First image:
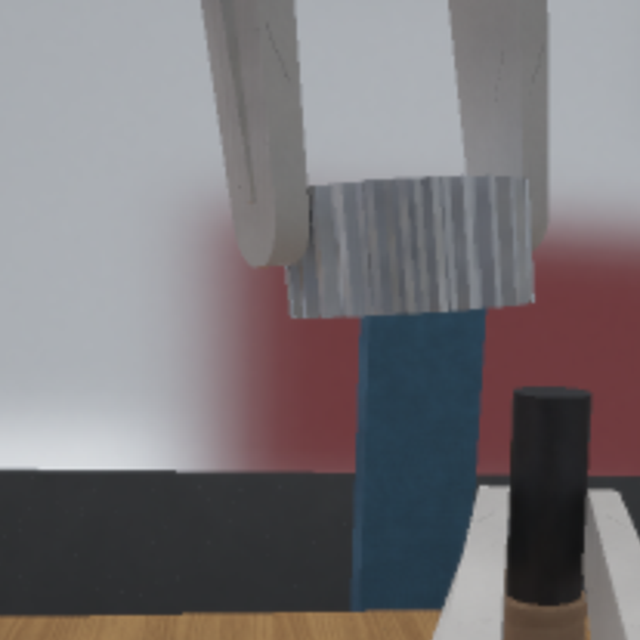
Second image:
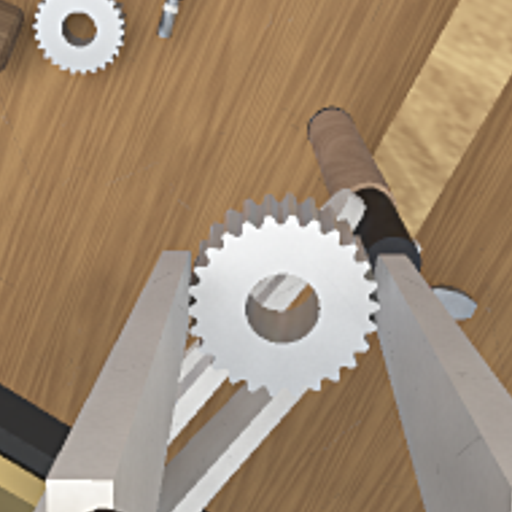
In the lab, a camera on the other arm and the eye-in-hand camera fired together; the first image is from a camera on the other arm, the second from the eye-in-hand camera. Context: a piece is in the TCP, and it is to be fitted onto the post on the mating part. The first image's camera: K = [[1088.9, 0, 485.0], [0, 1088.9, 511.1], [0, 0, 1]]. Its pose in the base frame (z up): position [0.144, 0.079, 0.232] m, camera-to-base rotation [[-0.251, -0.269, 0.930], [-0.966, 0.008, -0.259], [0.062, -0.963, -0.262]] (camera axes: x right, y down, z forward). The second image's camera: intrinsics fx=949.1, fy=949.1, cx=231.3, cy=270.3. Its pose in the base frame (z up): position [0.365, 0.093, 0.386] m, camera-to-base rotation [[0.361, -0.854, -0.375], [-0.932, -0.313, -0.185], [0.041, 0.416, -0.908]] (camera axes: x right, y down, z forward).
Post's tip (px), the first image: (552, 391)
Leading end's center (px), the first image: (412, 309)
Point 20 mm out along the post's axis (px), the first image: (558, 260)
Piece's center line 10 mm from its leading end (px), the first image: (407, 236)
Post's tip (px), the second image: (391, 264)
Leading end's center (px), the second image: (281, 278)
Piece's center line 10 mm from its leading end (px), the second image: (281, 296)
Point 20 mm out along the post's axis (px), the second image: (410, 305)
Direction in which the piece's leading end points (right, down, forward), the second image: [0.03, -0.32, 0.95]
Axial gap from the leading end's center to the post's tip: 12.9 mm
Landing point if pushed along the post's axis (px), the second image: (276, 253)
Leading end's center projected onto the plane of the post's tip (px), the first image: (411, 399)
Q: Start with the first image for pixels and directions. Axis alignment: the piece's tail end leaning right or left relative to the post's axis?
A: Left
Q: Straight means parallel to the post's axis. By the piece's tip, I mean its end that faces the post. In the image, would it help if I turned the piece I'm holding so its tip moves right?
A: No
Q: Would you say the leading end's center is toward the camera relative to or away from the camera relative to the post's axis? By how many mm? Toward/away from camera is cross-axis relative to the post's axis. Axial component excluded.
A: 12.0 mm toward
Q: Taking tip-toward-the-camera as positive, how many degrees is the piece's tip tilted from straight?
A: 1.9 degrees
